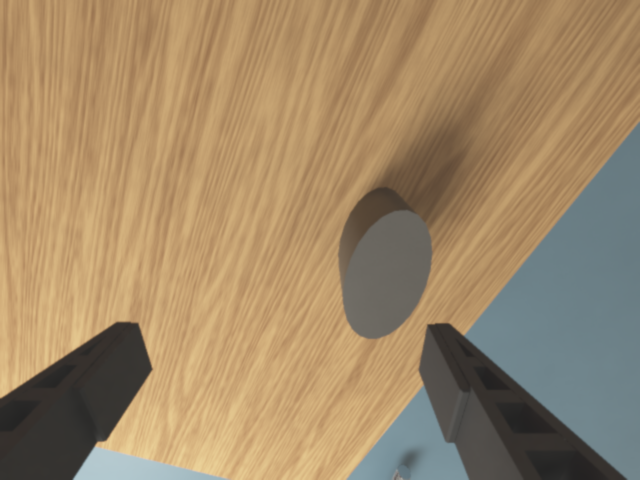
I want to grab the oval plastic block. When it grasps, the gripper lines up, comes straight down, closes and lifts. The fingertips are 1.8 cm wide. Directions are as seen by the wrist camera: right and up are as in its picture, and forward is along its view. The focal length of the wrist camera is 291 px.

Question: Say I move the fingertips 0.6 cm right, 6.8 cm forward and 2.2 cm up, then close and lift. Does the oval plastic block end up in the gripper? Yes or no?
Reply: No

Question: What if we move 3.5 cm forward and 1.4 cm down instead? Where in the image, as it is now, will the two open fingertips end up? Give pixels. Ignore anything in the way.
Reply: (197, 348) and (392, 349)

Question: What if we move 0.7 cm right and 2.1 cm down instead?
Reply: (169, 417) and (444, 418)

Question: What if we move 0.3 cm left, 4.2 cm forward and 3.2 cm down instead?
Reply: (198, 382) and (381, 383)

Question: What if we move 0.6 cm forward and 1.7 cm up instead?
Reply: (158, 285) and (415, 287)
